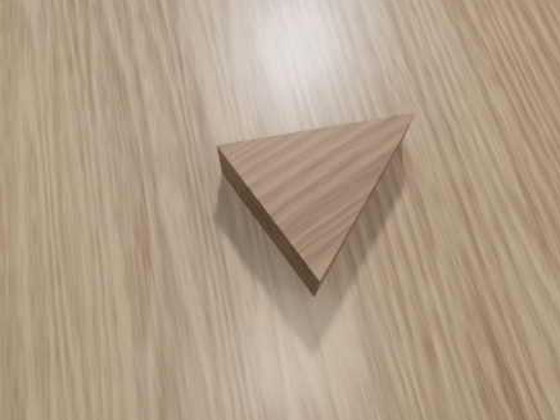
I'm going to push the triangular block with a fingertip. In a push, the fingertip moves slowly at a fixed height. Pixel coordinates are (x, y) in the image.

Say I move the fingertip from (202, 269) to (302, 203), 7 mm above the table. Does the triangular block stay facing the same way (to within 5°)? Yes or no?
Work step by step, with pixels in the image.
In the image, it goes mostly right.
The center of mass is at (315, 188). Projected to the push's height, it's at (314, 194).
The push's line passes through the center of mass.
Pushing right, through the center of mass, slides it with almost no turn.
Answer: Yes
